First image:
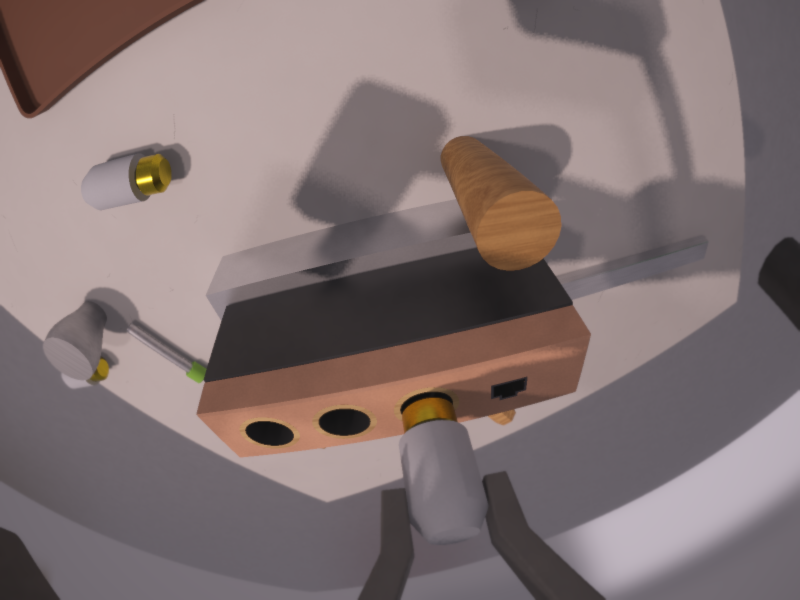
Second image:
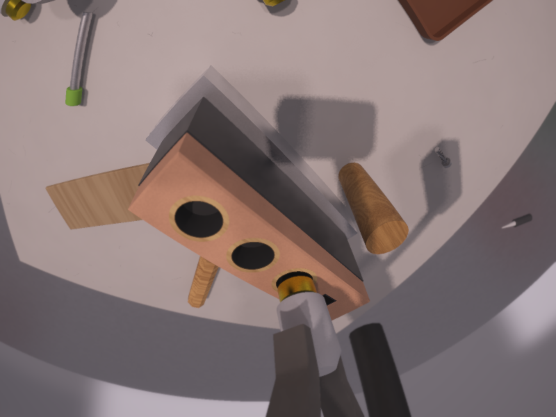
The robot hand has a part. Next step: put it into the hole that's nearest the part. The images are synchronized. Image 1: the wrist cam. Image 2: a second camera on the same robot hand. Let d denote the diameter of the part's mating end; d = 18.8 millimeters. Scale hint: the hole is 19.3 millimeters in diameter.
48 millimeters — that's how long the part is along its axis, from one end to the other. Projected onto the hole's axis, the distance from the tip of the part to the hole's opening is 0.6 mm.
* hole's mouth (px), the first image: (426, 407)
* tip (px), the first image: (427, 408)
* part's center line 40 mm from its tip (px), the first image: (448, 511)
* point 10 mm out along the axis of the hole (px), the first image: (431, 430)
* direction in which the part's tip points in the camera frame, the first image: [-0.12, -0.59, 0.80]
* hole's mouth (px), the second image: (294, 282)
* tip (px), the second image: (294, 283)
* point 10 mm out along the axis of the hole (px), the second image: (297, 298)
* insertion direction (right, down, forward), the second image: [-0.11, -0.64, 0.76]
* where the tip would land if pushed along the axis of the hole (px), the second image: (294, 282)
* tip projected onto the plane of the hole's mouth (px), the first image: (426, 407)
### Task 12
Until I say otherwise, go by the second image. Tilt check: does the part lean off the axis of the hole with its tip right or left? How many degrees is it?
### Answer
left, 3°
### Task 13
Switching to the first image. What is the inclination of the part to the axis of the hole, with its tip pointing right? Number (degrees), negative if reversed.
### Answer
-1
